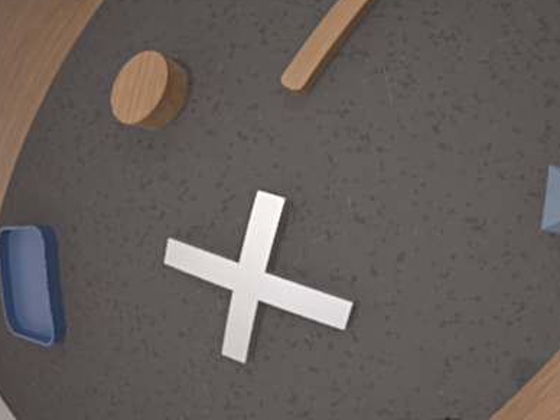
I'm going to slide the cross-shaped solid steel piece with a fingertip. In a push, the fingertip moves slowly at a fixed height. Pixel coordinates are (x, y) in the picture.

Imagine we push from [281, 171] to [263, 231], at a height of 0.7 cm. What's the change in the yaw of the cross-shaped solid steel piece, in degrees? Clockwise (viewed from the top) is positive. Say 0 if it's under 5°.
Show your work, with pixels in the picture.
In the picture, it goes mostly down.
The center of mass is at [251, 280].
The push's line passes through the center of mass.
Pushing down, through the center of mass, slides it with almost no turn.
Answer: 0
